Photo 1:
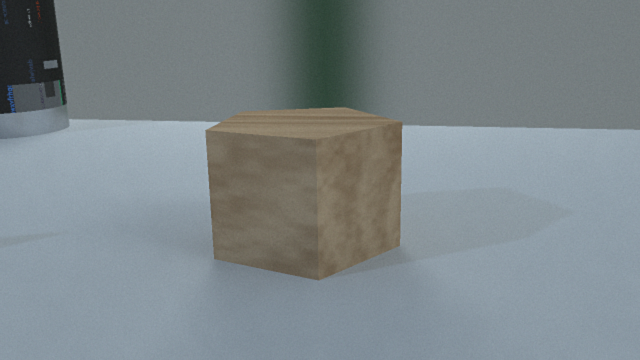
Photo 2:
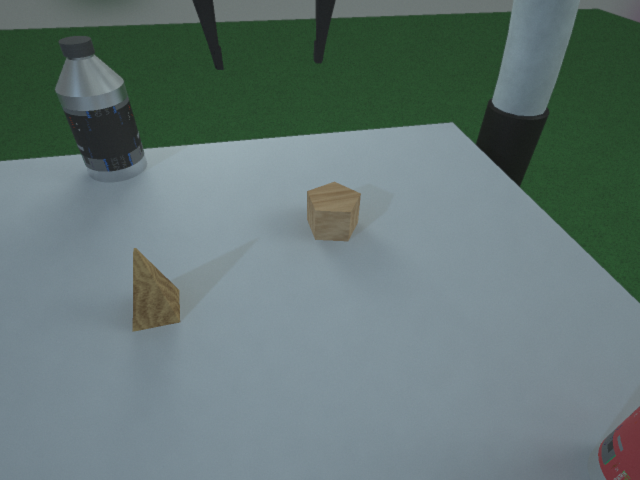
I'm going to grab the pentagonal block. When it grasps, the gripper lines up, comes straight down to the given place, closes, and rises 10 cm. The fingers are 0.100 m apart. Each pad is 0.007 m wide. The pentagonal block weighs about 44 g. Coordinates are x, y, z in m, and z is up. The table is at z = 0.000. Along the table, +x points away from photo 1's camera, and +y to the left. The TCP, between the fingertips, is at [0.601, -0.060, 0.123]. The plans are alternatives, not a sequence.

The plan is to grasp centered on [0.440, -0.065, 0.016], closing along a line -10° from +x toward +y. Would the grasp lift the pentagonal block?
Yes

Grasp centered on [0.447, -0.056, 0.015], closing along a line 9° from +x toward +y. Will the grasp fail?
No

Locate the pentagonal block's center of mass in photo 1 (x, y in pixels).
[303, 182]

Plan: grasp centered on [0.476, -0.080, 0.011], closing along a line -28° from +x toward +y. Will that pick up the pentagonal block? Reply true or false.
true

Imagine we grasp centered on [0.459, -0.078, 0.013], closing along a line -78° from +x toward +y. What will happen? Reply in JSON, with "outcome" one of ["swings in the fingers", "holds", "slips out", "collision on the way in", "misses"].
{"outcome": "holds"}

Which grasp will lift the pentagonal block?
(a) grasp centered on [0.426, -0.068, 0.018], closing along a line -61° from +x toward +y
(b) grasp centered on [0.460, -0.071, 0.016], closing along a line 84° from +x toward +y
(b)

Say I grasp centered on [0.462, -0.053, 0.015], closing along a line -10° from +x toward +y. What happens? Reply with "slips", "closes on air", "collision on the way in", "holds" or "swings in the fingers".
holds
